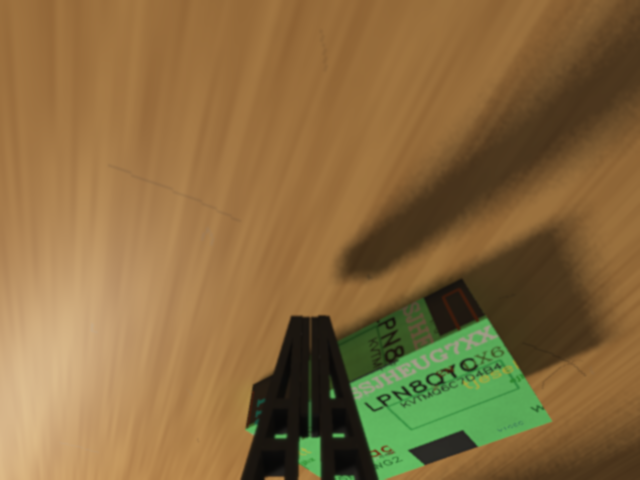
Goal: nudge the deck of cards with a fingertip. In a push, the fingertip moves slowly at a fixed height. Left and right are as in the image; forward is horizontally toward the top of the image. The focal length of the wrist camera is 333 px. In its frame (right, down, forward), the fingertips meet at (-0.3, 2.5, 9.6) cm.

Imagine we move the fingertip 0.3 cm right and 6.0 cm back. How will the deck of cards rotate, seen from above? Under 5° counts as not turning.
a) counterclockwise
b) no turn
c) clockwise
a
